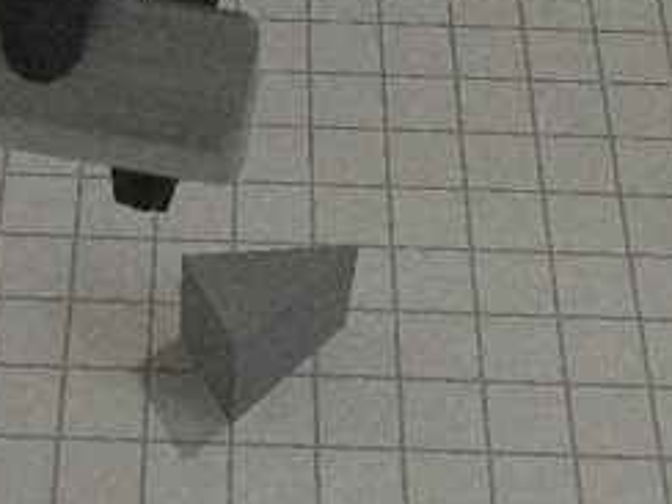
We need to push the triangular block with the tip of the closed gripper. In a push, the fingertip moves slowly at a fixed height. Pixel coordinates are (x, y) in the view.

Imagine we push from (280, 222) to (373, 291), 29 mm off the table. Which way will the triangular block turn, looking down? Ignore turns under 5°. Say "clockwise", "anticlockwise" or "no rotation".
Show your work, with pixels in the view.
In the view, it goes mostly right.
The center of mass is at (255, 323). Projected to the push's height, it's at (257, 311).
The push's line passes above the center of mass.
Pushing right, above the center of mass, turns it clockwise.
Answer: clockwise
